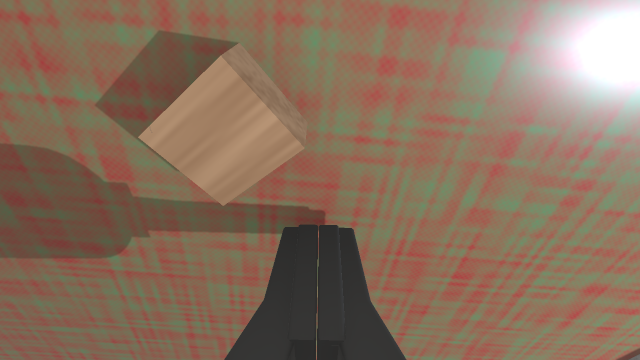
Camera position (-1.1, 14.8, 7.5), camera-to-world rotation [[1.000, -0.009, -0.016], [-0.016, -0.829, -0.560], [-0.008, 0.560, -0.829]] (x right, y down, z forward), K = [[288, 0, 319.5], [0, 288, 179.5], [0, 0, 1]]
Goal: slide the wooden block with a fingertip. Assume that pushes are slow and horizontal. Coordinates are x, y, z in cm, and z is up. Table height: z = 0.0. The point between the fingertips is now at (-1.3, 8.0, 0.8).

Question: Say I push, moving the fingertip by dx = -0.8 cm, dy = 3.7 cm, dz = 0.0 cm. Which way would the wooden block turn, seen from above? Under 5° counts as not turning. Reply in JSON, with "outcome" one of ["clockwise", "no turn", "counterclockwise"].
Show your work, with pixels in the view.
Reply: The push goes from (318, 238) to (283, 133).
In the view, it goes mostly up.
The center of mass is at (230, 129).
The push's line passes right of the center of mass.
Pushing up, right of the center of mass, turns it counterclockwise.
Answer: {"outcome": "counterclockwise"}
